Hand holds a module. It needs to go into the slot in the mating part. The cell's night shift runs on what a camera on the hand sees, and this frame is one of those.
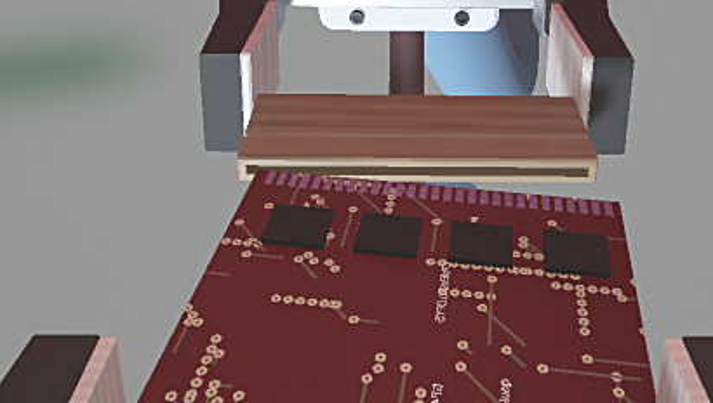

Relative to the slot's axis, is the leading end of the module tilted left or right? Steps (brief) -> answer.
Leading end at (434, 188)
30 mm back along its center line: (412, 325)
If it were straight, that would be at (443, 326)
The difference has a component of 30.9 px left
At about 7.53 px/mm, that's 30.9 / 7.53 = 4.1 mm
Its tail end leans asin(4.1 / 30) = 8° that way, so its leading end points right
Final answer: Right
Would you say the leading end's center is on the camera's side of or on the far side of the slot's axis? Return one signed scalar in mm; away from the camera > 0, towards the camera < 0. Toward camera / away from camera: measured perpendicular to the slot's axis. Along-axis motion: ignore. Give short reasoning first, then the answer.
Leading end at (434, 188), slot at (418, 171)
Gap along the axis ≈ 8.0 mm
Pushed straight in, it lands at (432, 161)
Its miss has a component of 9.5 px towards the camera
Scale that way ≈ 4.7 px/mm
Offset = 9.5 / 4.7 = 2.0 mm
Final answer: -2.0
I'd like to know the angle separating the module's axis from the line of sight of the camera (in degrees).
37°
